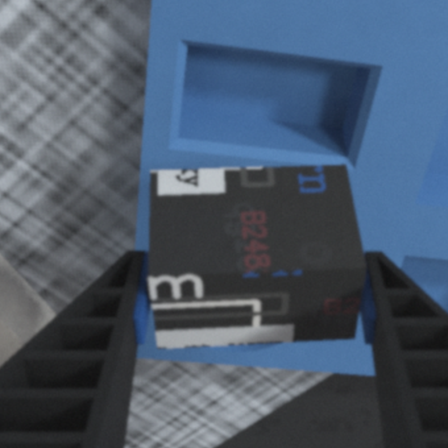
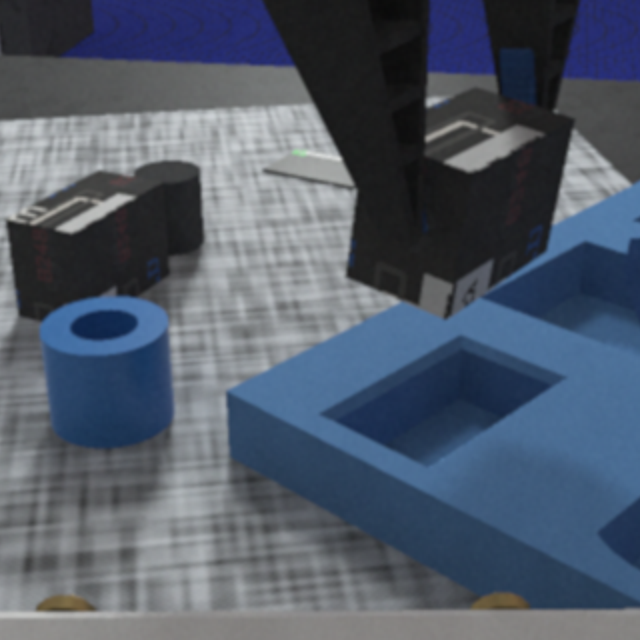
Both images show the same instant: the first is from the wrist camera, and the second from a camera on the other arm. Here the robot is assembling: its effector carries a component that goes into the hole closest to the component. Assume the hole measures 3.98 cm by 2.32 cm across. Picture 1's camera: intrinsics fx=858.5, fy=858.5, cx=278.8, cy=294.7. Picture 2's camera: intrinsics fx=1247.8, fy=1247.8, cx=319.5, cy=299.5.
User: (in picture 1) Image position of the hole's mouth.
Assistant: [272, 108]
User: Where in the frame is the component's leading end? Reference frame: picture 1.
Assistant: [248, 206]
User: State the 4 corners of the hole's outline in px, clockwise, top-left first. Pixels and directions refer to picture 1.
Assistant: [187, 49], [372, 72], [348, 162], [177, 142]
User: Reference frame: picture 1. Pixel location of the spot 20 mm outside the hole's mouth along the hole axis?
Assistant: [276, 160]
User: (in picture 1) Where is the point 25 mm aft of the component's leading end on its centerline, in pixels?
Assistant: [257, 304]
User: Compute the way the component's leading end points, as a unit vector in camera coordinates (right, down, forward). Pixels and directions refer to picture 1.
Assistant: [-0.08, -0.77, 0.64]
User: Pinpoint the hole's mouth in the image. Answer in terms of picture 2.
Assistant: [446, 395]
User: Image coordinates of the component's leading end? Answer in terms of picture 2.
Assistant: [450, 263]
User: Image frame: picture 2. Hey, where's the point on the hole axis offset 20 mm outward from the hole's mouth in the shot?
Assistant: [449, 303]
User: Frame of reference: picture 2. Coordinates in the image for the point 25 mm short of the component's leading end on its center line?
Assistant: [473, 132]
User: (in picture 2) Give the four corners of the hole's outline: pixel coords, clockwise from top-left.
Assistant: [332, 413], [462, 340], [554, 377], [427, 459]
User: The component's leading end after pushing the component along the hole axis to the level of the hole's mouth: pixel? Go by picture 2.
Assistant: [444, 413]
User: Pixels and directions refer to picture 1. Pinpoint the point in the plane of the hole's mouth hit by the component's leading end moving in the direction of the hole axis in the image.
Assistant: [245, 121]
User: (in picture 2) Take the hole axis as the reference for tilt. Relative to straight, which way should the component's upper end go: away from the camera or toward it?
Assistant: Its upper end should go away from the camera.
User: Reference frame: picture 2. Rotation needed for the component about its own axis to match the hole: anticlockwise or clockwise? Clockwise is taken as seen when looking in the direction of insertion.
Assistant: clockwise
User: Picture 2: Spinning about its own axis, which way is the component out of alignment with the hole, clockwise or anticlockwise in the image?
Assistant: It's out anticlockwise.
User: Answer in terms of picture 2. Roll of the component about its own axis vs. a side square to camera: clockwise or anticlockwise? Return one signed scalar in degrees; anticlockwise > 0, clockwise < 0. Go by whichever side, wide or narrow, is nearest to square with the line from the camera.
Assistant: -26
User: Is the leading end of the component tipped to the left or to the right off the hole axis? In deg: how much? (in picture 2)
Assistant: left, 7°
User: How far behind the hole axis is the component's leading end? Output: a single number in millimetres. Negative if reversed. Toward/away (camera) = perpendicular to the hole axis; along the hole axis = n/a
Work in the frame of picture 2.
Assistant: -6.7
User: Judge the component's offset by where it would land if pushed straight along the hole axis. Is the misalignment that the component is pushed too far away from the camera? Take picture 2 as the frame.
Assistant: No
